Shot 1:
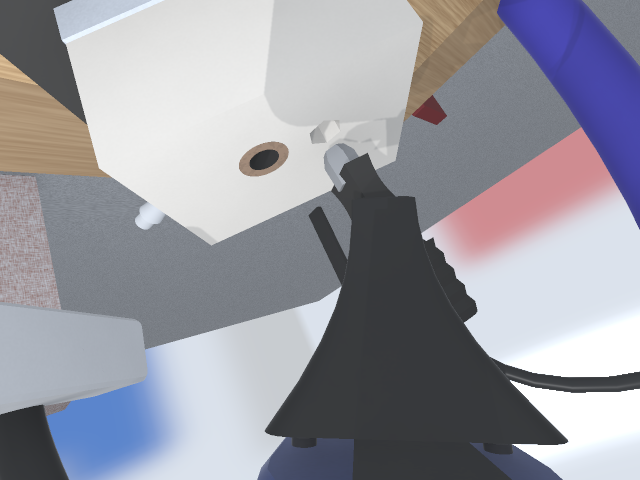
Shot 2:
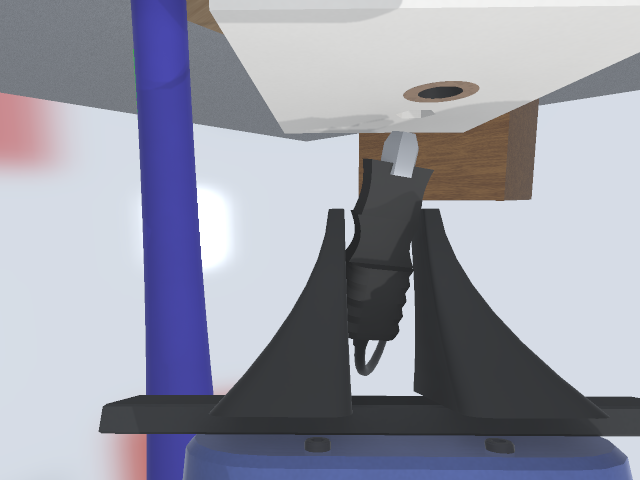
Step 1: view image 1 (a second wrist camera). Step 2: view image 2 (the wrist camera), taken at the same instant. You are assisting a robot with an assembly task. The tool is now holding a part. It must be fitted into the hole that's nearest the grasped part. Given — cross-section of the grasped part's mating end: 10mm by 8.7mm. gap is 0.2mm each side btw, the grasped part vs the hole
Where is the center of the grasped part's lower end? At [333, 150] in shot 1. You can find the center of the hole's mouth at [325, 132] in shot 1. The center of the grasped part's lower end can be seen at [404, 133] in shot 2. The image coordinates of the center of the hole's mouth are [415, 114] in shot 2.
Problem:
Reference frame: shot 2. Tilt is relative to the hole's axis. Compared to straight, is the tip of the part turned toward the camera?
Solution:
Yes
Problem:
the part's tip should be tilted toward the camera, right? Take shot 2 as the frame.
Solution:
no
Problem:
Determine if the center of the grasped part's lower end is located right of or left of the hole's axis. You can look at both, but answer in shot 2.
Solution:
Left
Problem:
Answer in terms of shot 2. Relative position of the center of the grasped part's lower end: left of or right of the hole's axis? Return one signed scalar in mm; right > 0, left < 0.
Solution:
-2.7
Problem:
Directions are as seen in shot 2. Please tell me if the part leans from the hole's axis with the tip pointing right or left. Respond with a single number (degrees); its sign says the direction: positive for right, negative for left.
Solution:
+10.7
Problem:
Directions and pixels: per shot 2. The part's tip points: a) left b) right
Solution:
b
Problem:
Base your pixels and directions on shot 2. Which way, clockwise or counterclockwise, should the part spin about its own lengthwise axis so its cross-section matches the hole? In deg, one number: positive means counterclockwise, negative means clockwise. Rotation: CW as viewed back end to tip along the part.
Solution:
+12.7
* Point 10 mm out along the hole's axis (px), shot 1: [340, 160]
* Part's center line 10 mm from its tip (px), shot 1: [351, 179]
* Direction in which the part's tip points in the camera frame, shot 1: [-0.51, -0.85, 0.14]
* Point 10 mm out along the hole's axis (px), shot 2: [414, 153]
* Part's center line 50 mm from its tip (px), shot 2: [367, 307]
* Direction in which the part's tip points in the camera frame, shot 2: [0.16, -0.96, -0.23]
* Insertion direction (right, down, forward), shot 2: [0.00, -0.99, -0.13]
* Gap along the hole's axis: 4.7 mm
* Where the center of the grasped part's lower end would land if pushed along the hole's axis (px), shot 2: [404, 114]
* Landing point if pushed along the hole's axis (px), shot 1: [326, 137]
